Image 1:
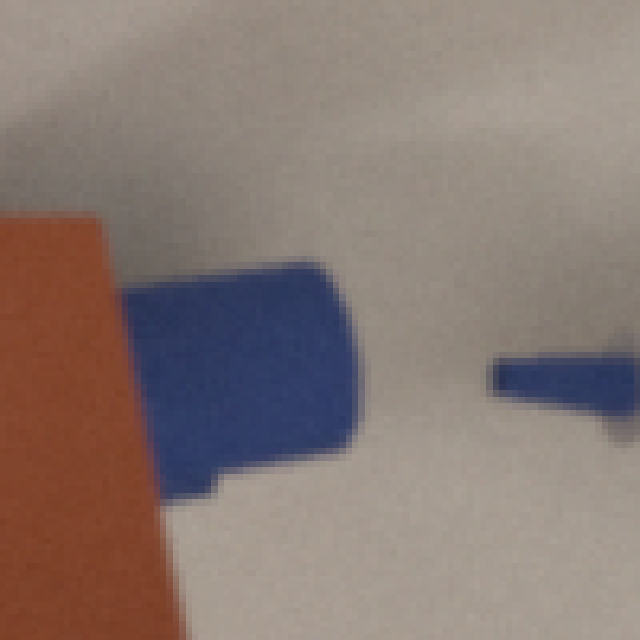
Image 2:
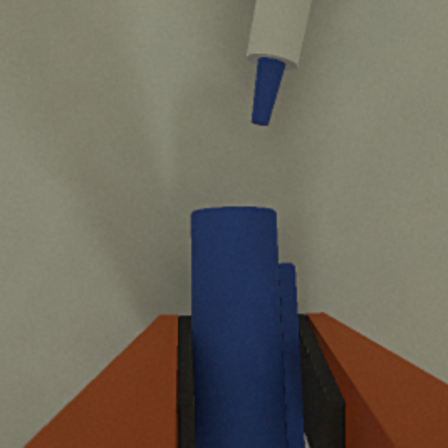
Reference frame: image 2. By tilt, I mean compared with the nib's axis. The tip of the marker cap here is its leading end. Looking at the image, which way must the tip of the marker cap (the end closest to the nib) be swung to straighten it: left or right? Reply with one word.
right

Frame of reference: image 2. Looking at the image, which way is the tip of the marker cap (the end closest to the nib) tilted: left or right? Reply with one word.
left

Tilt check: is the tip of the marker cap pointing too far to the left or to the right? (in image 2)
left

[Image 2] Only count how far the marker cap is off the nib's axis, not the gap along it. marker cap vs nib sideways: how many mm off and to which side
1.4 mm, left

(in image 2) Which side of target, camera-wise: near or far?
Near.

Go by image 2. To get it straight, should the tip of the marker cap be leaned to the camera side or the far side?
Lean it 3° to the camera side.
